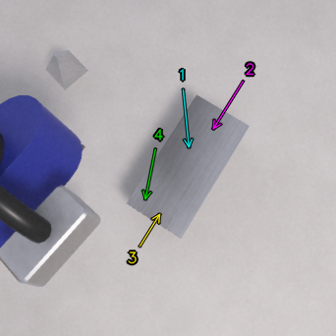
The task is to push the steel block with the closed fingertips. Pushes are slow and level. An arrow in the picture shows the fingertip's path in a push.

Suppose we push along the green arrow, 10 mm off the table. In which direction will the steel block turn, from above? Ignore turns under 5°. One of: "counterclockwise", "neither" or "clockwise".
counterclockwise

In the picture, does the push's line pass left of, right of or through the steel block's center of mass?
Left of it

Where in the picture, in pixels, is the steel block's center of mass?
[188, 168]

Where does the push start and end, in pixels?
From [155, 148] to [145, 199]
